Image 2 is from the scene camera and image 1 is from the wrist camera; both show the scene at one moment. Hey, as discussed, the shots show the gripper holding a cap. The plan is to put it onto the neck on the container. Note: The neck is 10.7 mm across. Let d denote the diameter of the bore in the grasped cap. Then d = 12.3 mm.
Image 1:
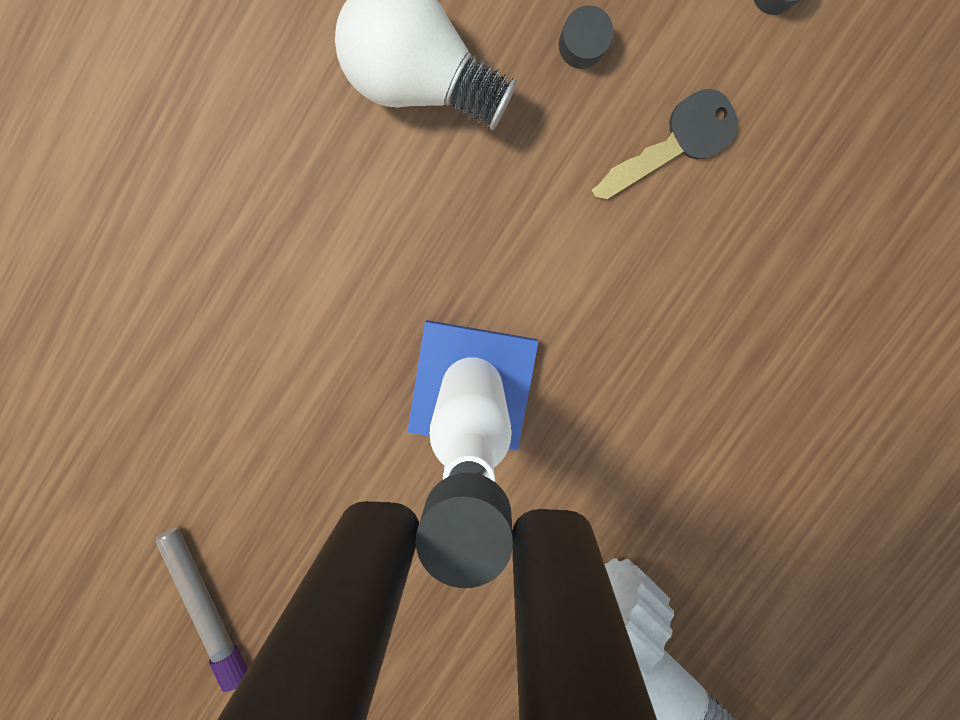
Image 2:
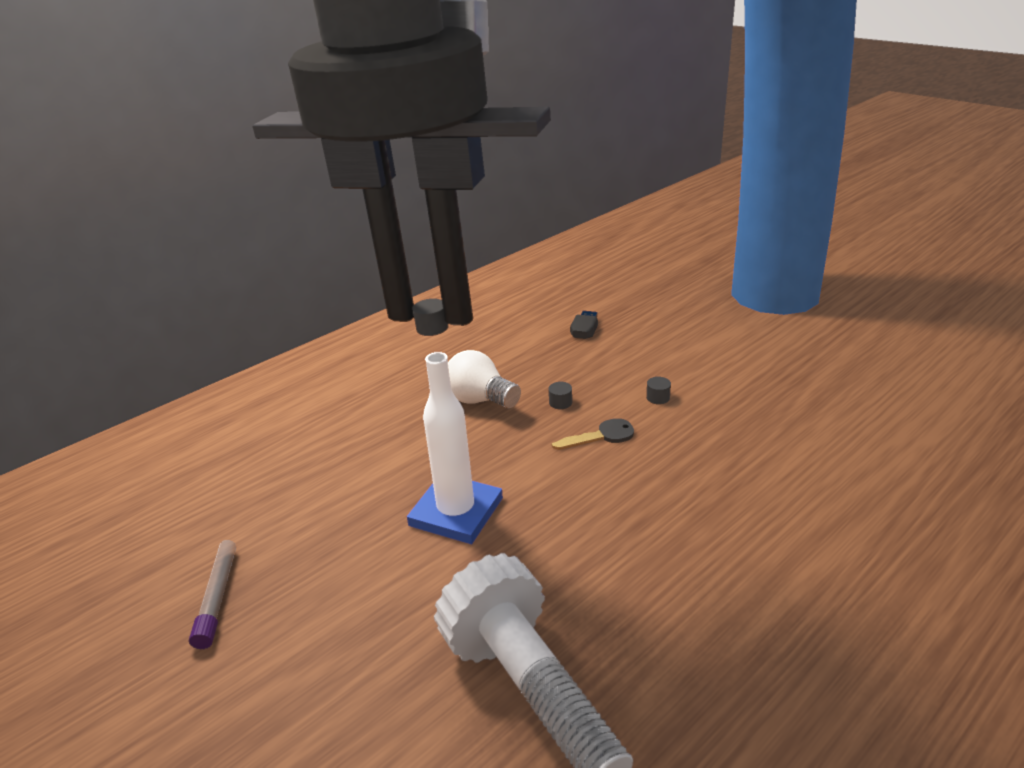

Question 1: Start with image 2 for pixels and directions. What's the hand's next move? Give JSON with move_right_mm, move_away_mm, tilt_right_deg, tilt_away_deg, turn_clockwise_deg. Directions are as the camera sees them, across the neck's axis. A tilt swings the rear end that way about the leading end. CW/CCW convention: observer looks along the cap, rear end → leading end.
{"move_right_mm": 0.0, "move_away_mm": 0.1, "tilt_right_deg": 2, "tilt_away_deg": -1, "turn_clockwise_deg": 0}
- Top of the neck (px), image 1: [468, 481]
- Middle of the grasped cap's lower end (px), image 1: [467, 513]
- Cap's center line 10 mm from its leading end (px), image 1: [464, 537]
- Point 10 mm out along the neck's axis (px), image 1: [468, 499]
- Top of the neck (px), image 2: [436, 357]
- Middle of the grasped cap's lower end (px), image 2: [432, 328]
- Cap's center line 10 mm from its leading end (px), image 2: [429, 309]
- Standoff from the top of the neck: 17 mm
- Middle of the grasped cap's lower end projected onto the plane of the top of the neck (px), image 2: [436, 357]
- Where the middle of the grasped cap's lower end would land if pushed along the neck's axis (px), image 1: [468, 481]
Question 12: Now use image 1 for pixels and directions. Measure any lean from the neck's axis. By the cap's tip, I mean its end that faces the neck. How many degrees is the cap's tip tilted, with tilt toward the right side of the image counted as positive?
2°
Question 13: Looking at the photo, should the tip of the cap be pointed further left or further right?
It should be pointed further left.
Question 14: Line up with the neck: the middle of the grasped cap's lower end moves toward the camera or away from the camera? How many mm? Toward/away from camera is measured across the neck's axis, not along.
0 mm
